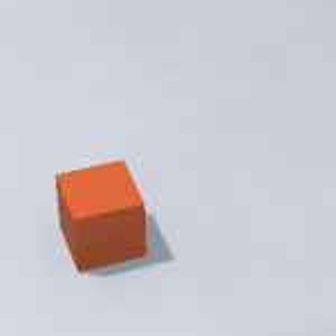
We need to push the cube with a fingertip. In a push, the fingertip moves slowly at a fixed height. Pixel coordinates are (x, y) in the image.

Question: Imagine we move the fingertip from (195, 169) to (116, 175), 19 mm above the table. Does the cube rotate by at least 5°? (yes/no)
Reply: yes
